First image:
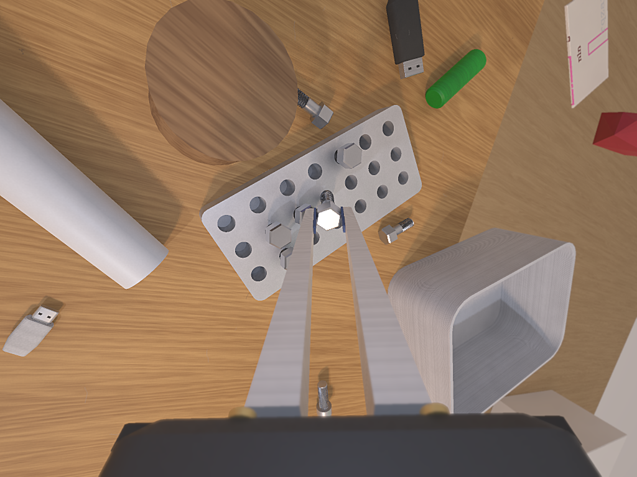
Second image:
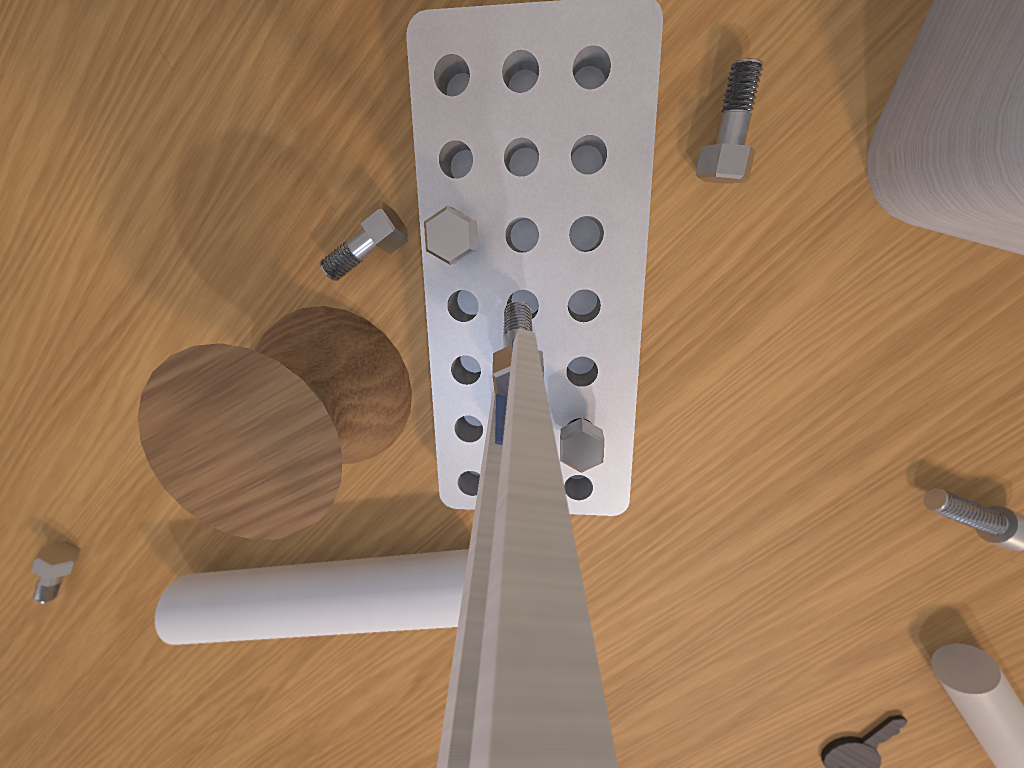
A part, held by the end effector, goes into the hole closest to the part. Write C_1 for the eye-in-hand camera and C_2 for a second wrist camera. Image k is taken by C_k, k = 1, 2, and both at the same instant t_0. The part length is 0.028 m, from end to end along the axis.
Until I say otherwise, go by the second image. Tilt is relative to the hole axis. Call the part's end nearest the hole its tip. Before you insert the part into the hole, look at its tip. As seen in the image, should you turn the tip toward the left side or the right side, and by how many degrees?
The right side, 5.1 degrees

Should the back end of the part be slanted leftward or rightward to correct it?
It should be slanted leftward.

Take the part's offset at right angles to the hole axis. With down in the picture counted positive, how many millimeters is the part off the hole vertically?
1.0 mm

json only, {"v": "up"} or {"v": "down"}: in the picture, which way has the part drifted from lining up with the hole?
{"v": "down"}

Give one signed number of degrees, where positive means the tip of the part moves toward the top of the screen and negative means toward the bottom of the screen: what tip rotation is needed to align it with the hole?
-31.7

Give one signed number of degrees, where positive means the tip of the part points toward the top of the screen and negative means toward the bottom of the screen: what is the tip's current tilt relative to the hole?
31.7

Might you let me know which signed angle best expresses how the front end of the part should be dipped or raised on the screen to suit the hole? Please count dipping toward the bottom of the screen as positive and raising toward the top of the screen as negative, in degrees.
+31.7°

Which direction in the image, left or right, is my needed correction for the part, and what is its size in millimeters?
Right, 1.1 mm

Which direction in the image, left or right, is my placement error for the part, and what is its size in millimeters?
Left, 1.1 mm

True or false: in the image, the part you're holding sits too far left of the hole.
True
